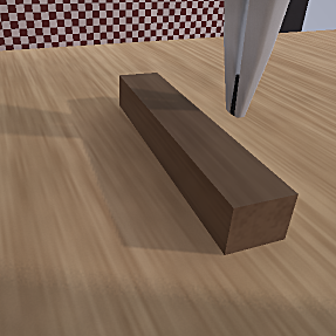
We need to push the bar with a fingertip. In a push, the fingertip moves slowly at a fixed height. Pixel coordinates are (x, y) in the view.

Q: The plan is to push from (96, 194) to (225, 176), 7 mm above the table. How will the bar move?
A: It slides, and turns counterclockwise by about 20° (seen from above).
